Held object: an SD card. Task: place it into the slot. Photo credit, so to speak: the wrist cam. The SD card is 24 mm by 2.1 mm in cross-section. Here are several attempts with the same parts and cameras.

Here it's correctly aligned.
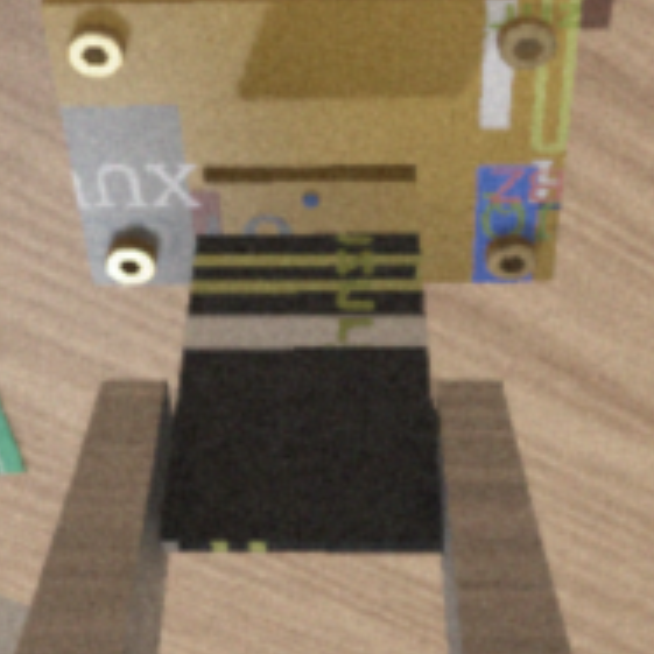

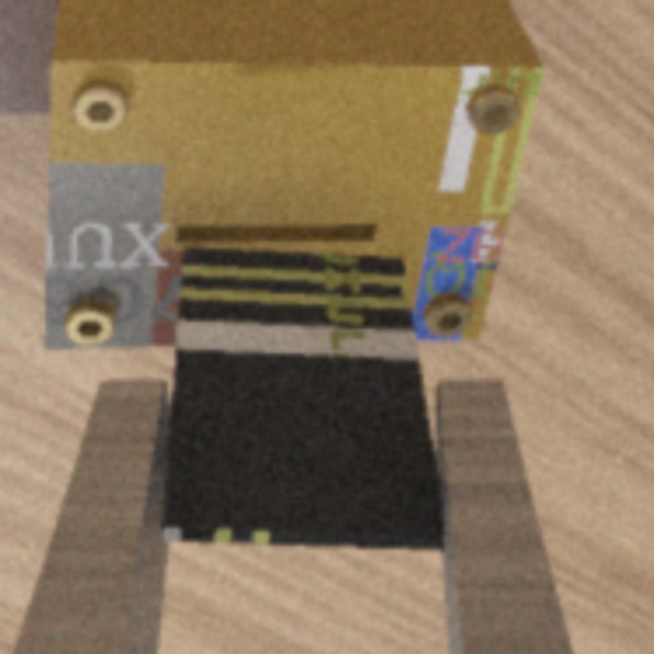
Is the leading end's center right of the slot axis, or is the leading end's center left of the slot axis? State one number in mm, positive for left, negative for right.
-1
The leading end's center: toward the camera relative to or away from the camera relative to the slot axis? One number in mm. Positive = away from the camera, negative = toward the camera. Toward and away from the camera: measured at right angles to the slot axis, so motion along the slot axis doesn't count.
-9
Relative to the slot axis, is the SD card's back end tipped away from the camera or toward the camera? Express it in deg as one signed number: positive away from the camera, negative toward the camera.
-3
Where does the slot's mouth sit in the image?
(277, 233)
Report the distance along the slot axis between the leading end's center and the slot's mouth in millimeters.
13 mm

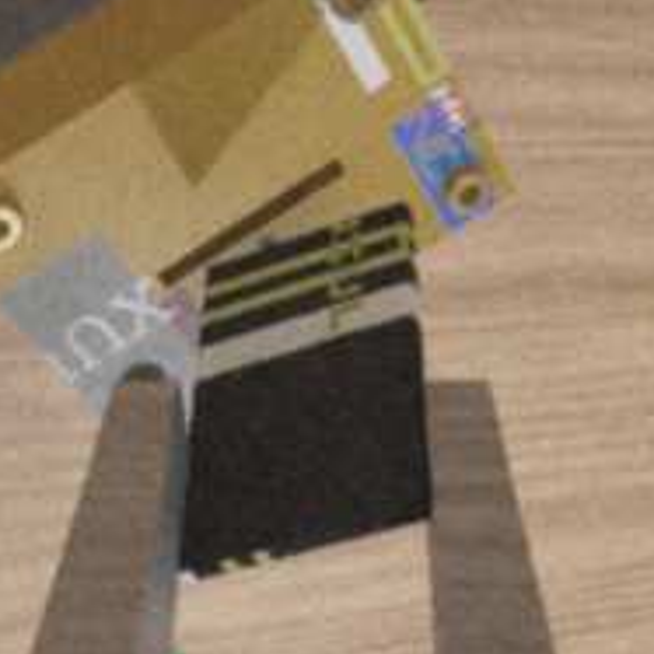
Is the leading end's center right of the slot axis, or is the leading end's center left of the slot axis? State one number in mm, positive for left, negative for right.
-5
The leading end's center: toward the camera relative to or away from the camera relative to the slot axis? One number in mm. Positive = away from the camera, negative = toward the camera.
-3
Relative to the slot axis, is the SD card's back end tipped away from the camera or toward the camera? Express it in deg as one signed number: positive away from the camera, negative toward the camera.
3
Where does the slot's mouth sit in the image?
(251, 223)
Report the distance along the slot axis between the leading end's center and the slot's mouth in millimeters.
10 mm

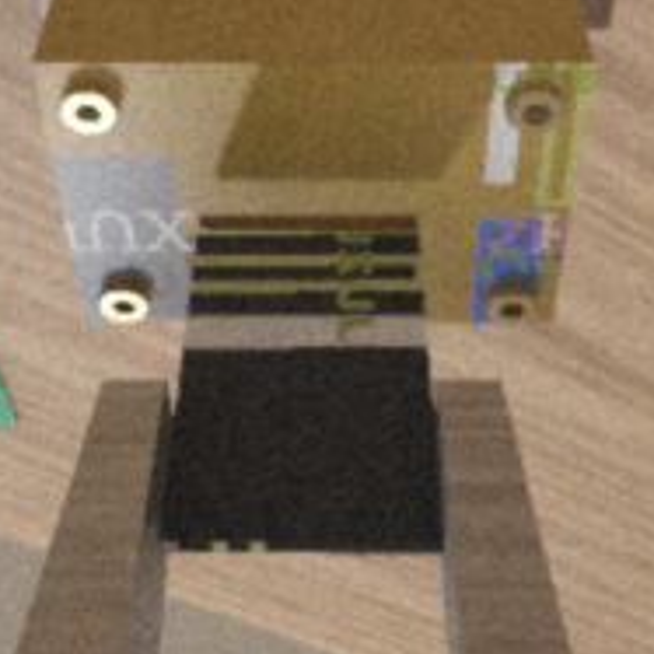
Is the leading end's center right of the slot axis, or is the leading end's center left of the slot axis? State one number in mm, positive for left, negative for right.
0
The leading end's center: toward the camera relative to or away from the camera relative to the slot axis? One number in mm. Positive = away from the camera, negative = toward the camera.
-3
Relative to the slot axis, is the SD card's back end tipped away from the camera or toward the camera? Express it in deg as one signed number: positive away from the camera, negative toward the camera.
-4
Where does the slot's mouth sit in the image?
(307, 222)
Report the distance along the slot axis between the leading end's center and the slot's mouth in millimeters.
4 mm

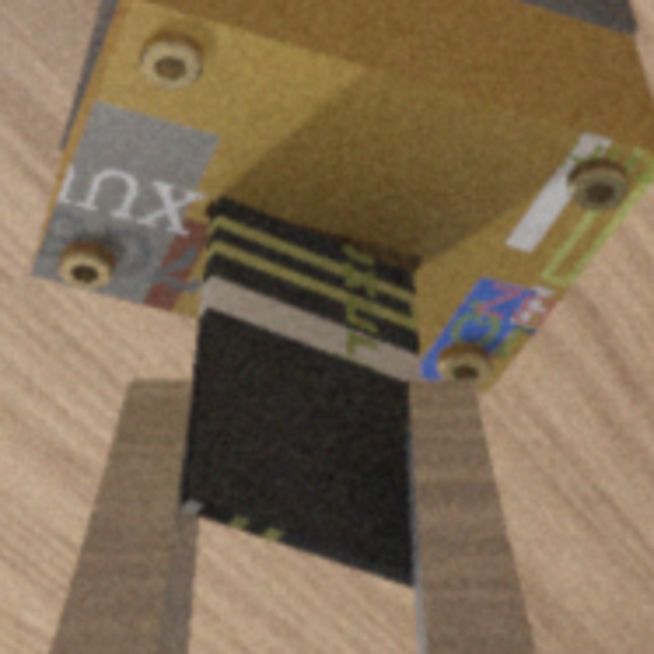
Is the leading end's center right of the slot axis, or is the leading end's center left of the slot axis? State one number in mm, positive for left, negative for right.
0
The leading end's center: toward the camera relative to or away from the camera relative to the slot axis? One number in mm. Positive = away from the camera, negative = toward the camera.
0
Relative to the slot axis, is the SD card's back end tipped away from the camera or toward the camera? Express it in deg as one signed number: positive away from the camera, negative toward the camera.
-2
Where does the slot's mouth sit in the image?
(314, 236)
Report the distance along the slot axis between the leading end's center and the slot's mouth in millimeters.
0 mm

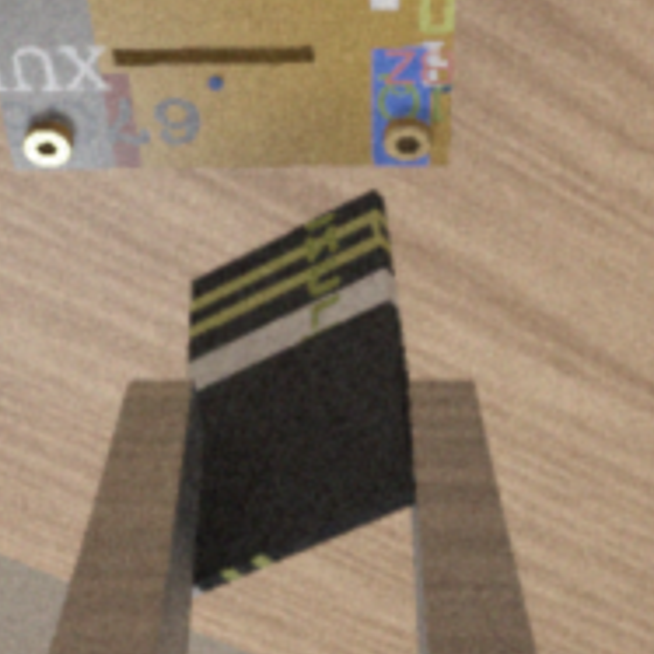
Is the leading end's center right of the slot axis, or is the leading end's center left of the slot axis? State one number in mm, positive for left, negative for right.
-10
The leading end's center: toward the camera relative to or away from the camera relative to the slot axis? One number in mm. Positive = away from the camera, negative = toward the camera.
6
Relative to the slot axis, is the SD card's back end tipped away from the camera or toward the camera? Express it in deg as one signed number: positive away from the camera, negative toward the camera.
0
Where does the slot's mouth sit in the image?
(212, 56)
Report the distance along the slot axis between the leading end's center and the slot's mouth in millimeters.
21 mm

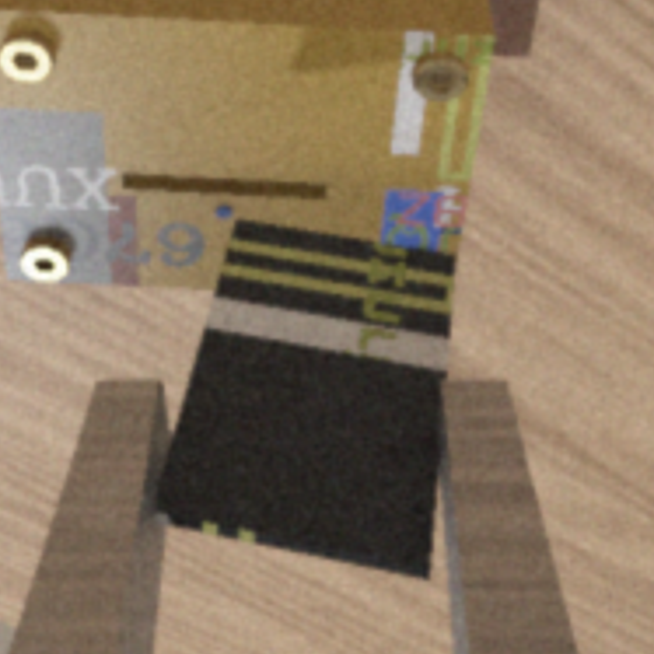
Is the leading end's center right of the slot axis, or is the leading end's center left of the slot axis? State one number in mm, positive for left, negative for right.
-14
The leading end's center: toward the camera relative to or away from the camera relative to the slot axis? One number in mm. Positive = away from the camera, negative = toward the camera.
-6
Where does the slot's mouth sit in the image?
(224, 186)
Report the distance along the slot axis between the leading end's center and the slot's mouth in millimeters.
12 mm

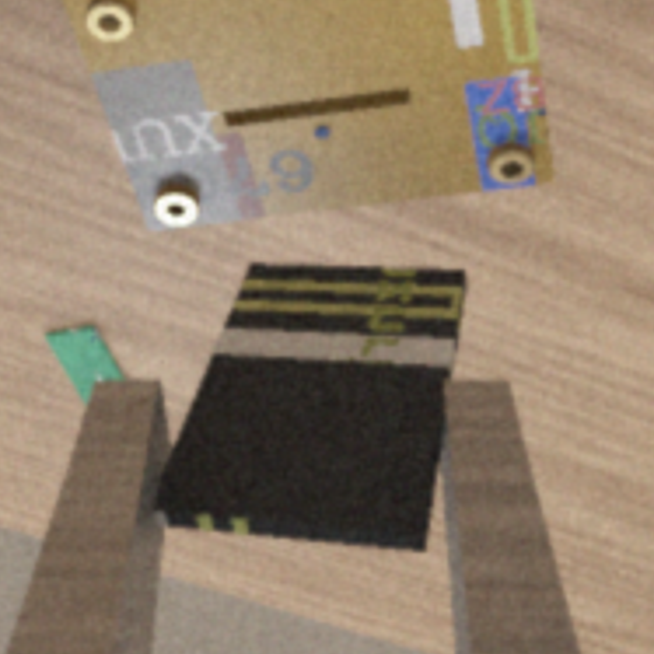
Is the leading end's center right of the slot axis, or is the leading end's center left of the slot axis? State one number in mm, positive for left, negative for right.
-5
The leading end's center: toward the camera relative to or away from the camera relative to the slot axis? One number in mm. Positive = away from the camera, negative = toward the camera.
-1
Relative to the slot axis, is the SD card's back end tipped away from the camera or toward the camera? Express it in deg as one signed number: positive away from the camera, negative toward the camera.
-11
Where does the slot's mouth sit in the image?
(316, 107)
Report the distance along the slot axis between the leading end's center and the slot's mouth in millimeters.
27 mm
